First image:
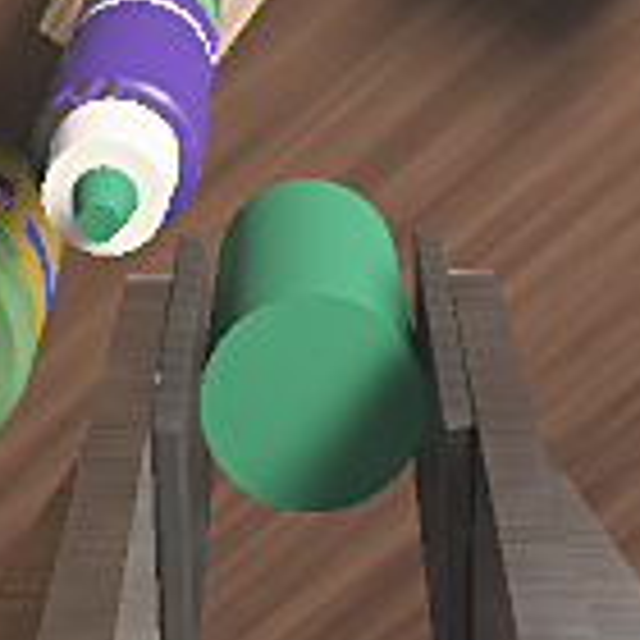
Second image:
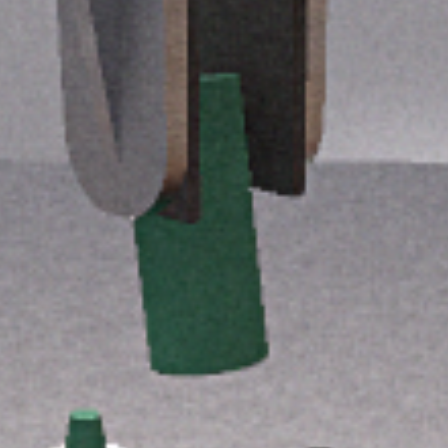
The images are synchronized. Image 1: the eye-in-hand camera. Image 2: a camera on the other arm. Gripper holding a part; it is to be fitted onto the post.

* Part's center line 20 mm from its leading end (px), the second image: (194, 226)
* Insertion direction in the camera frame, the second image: [0.03, 0.96, 0.29]
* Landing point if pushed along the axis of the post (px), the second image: (210, 384)
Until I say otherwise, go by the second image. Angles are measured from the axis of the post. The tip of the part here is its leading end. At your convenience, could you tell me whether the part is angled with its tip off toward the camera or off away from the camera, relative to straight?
Toward
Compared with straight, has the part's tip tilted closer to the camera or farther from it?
Closer to the camera.
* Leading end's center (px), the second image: (209, 362)
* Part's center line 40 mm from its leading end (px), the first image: (313, 400)
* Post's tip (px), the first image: (97, 224)
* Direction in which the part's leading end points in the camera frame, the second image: [0.12, 0.98, 0.17]
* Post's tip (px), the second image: (84, 413)
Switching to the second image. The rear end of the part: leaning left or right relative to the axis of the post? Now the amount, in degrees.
Left, 5 degrees
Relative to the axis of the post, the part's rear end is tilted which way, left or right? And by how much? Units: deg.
Left, 5 degrees
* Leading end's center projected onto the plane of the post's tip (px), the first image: (306, 251)
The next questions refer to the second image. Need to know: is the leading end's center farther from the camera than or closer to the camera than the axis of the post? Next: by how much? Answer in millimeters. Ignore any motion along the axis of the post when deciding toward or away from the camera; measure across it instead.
Farther, 10.6 mm
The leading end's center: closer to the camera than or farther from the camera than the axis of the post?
Farther
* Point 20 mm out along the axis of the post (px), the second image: (79, 277)
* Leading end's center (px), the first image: (306, 265)
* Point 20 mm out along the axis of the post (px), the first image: (75, 310)
